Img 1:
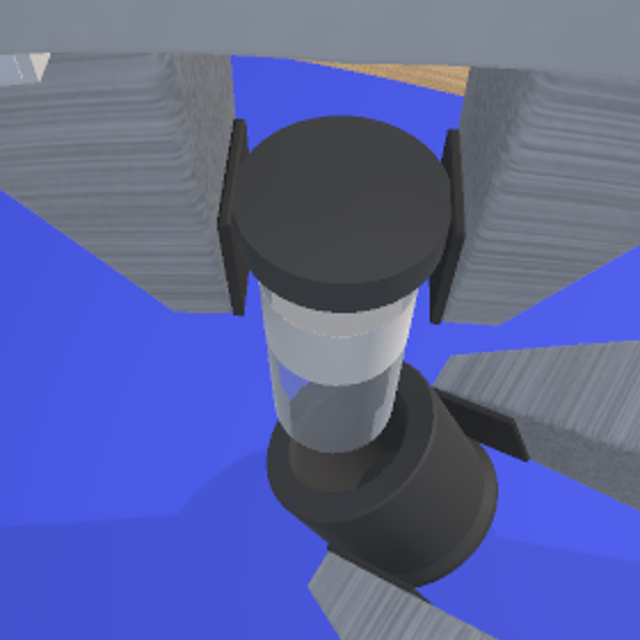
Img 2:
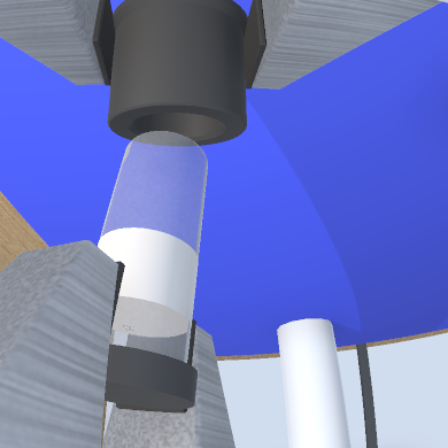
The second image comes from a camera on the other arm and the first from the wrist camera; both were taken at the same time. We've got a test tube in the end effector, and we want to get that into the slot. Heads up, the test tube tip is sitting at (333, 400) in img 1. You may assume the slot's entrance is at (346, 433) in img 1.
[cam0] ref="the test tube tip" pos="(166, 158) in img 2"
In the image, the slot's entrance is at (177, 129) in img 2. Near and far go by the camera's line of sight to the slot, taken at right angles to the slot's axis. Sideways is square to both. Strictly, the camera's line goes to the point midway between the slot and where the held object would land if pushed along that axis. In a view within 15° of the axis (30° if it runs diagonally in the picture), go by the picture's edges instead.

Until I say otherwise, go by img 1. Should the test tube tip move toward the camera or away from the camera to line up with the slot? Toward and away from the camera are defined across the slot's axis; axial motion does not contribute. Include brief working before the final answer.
Img 1: tip at (333, 400), slot at (346, 433)
Img 2: tip at (166, 158), slot at (177, 129)
Let g be the gap along the axis, d the offset away from img 1's camera, and s the offset to the right in img 1
s ≈ 2.0 mm
In img 1 it looks 5.1 mm out along the axis: 0.67 g + 0.74 d - 0.01 s = 5.1
In img 2 it looks 6.4 mm out along the axis: 0.95 g + 0.28 d - 0.1 s = 6.4
Solving: g = 6.7 mm, d = 0.9 mm
Answer: toward
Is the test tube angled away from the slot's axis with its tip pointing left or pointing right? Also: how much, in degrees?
left, 16°
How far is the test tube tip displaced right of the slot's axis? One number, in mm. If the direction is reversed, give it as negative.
+2.0
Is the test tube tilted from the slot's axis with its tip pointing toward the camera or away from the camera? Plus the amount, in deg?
away, 27°
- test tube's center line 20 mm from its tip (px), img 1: (336, 335)
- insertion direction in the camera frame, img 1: [0.43, 0.45, 0.78]
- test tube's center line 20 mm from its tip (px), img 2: (151, 238)
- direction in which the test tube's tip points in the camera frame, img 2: [0.09, -0.74, 0.67]
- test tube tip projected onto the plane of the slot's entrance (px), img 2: (167, 128)
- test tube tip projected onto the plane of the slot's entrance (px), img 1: (353, 422)
